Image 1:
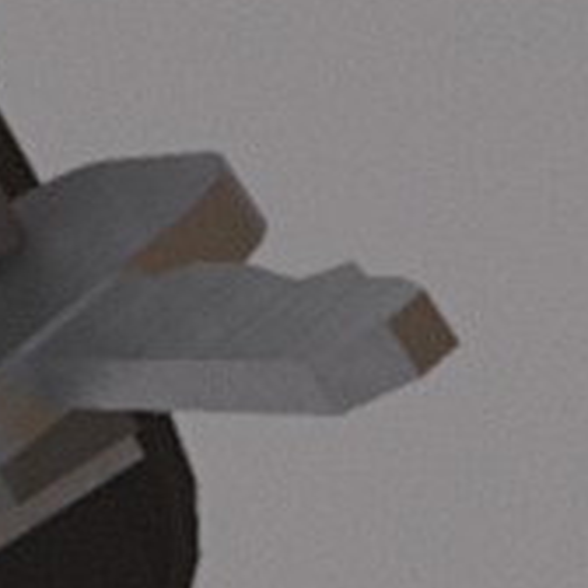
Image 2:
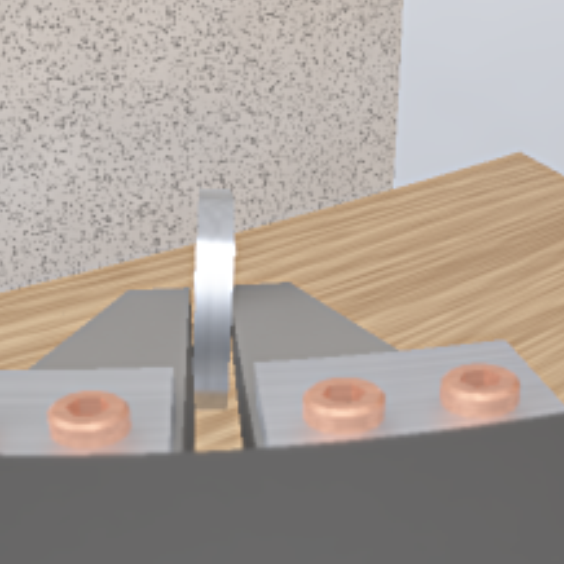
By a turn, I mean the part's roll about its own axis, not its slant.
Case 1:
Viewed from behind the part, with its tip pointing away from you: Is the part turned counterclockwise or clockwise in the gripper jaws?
Clockwise

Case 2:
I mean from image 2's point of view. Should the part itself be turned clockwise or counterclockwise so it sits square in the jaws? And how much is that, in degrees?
Counterclockwise, 5 deg

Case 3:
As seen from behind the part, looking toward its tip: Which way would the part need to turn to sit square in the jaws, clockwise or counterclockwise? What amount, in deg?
Counterclockwise, 5 deg

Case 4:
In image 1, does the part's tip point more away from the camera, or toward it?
Toward
